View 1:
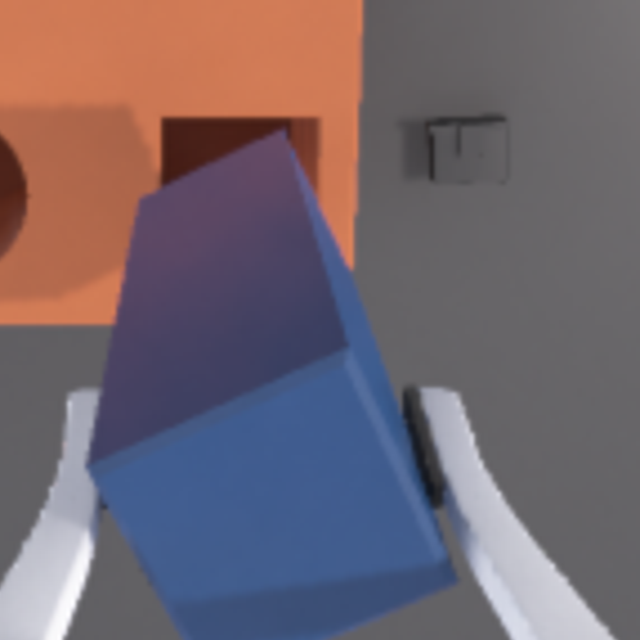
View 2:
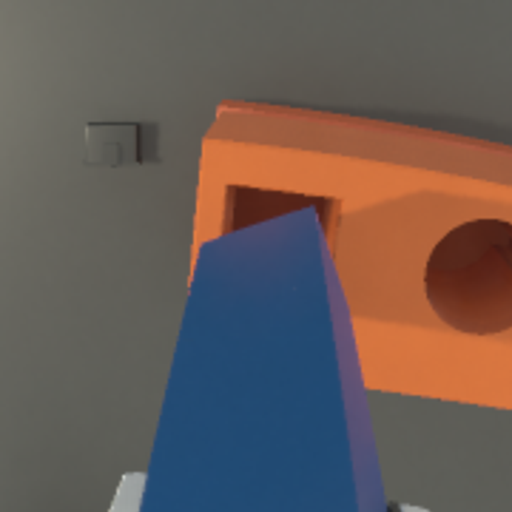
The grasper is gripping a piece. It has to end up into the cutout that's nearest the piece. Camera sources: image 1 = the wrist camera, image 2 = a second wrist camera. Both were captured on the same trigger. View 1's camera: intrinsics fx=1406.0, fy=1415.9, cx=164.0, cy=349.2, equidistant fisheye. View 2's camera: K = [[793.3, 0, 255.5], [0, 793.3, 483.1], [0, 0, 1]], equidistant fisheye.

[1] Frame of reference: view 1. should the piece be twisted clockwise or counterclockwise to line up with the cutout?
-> clockwise
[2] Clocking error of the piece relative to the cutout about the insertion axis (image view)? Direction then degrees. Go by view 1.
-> CCW 27 deg
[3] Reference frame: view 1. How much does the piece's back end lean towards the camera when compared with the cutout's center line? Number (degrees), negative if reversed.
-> +3
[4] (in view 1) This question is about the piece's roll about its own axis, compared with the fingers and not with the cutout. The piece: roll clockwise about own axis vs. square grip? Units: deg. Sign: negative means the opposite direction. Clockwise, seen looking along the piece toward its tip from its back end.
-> -27
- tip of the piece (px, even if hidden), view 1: [245, 232]
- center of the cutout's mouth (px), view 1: [238, 194]
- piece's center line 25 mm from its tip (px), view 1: [249, 267]
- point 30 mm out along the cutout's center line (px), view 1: [246, 235]
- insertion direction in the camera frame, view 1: [0.00, -0.37, 0.93]
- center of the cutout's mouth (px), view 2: [277, 245]
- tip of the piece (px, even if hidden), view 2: [276, 274]
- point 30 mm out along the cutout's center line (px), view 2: [275, 278]
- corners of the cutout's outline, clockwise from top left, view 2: [227, 185], [342, 200], [325, 304], [216, 290]
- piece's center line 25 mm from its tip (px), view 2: [276, 313]
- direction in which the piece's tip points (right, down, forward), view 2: [0.02, -0.60, 0.80]
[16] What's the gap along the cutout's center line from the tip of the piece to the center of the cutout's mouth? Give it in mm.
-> Unclear from this far: roughly 11 to 42 mm. A closer look would help.
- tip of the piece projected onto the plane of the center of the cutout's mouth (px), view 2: [278, 245]
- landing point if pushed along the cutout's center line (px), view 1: [238, 195]
